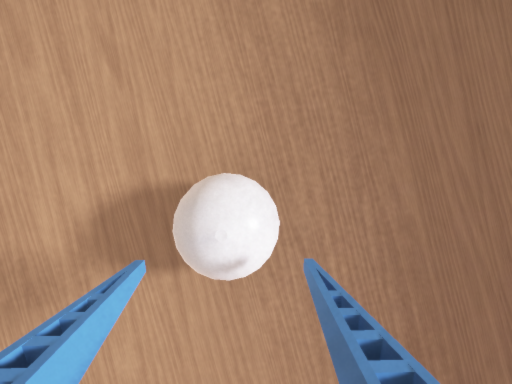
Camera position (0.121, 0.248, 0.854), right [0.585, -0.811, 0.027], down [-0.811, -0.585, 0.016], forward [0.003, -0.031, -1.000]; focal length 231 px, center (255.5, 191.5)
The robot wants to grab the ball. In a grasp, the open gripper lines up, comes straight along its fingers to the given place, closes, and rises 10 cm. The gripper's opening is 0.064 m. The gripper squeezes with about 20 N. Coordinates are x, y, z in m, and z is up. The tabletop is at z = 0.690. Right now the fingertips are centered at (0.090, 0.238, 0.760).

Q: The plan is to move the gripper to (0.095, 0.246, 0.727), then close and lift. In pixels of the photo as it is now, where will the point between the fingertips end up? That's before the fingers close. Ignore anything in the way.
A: (226, 229)

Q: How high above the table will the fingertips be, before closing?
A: 0.037 m

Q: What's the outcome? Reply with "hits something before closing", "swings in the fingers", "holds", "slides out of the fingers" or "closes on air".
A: holds

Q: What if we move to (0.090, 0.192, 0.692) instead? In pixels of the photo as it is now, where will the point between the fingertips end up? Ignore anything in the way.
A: (289, 270)

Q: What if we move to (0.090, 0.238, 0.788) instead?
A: (214, 297)

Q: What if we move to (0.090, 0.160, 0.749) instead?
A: (364, 353)

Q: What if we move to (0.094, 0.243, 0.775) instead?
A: (213, 262)

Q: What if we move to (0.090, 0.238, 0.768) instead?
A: (222, 271)

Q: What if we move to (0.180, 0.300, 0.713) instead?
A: (237, 59)
